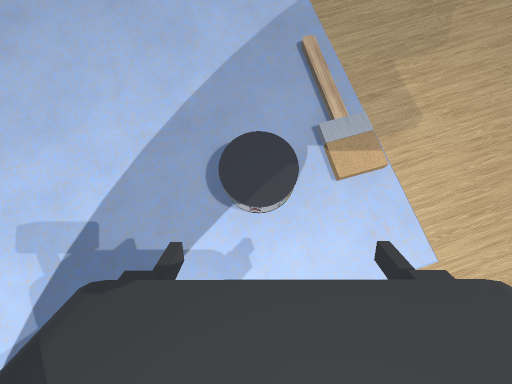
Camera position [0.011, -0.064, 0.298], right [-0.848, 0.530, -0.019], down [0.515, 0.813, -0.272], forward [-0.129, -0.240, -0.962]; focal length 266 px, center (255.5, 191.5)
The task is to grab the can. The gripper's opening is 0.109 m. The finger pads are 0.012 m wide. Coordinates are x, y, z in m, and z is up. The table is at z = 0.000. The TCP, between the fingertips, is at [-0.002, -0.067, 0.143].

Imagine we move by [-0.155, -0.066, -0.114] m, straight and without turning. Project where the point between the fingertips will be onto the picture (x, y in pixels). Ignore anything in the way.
[355, 130]

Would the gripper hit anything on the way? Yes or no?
No
